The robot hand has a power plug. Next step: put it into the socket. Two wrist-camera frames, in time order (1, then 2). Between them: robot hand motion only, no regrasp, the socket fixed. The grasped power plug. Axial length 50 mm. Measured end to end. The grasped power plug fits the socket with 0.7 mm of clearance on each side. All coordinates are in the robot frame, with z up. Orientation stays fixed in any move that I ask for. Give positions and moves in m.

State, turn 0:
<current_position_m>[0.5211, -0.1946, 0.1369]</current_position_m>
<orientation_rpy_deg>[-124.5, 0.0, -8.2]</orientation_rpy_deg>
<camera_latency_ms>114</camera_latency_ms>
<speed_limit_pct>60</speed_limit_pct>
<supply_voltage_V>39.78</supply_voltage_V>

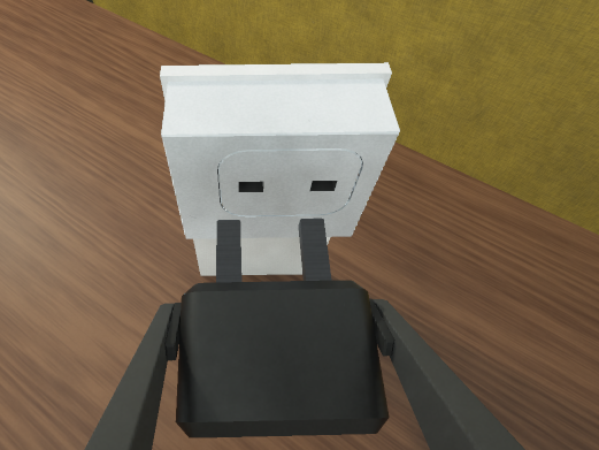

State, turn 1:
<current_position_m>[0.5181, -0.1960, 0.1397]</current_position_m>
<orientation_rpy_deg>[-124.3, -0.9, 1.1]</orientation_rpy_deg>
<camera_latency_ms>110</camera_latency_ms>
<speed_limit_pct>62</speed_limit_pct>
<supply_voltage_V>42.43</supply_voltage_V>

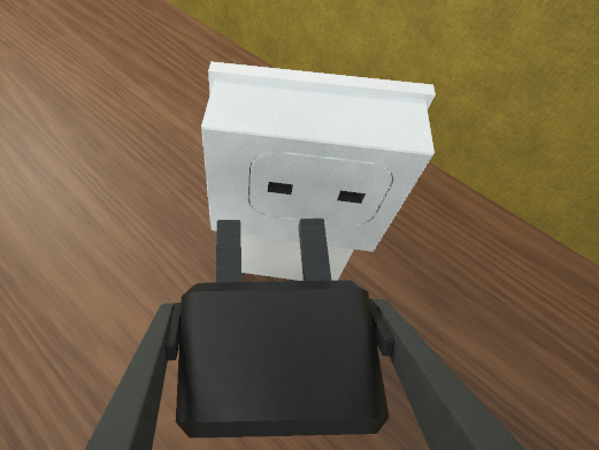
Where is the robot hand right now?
[0.5181, -0.1960, 0.1397]
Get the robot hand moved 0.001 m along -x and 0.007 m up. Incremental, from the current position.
[-0.0010, 0.0000, 0.0070]
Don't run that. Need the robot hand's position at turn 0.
[0.5211, -0.1946, 0.1369]
